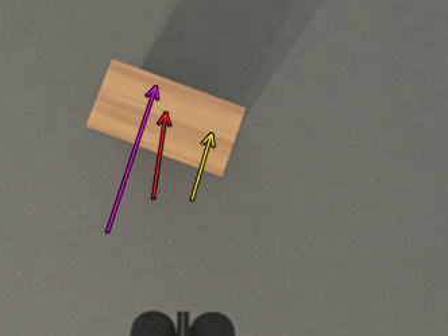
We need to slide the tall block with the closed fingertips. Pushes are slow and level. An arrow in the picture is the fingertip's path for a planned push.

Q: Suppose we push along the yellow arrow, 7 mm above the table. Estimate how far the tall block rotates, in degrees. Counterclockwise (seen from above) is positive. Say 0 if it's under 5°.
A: 20

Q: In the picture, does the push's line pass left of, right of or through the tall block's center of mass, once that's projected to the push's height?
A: Right of it

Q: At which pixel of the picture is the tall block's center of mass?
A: (168, 123)

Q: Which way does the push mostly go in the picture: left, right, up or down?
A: up
